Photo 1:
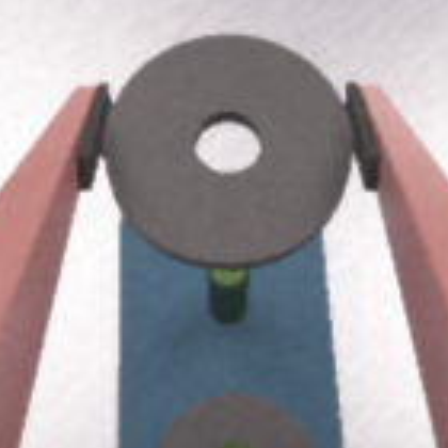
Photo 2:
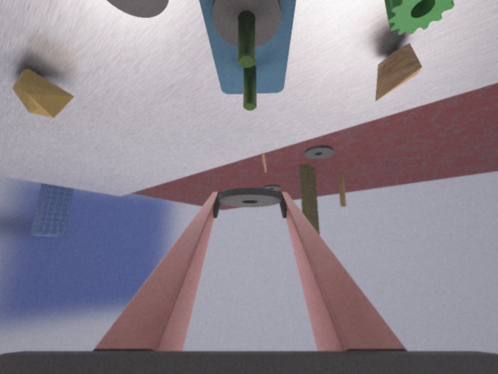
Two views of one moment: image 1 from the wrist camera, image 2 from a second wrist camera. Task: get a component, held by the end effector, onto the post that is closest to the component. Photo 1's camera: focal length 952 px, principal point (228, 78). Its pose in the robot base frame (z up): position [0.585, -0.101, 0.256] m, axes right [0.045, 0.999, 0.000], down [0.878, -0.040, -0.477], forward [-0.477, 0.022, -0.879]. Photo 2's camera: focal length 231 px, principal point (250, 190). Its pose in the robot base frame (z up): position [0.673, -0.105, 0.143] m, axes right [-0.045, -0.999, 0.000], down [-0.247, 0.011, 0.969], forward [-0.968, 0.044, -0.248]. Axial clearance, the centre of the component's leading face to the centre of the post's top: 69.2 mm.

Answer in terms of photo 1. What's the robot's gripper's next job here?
Move the component 1.7 mm away from the camera. Then slide it straight on.
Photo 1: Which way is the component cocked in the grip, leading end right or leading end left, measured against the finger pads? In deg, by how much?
Hard to tell from this view: probably between 23° left and 6° right. I'd look again from closer, or from another side.
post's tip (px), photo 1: (228, 266)
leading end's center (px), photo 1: (228, 152)
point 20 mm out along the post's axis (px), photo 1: (228, 238)
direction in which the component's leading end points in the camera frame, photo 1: [0.00, 0.48, 0.88]
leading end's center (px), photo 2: (250, 195)
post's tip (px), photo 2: (249, 107)
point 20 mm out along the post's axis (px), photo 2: (249, 131)
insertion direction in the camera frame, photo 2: [0.00, -0.97, 0.25]
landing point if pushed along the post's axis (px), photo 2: (250, 106)
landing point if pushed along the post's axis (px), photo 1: (228, 273)
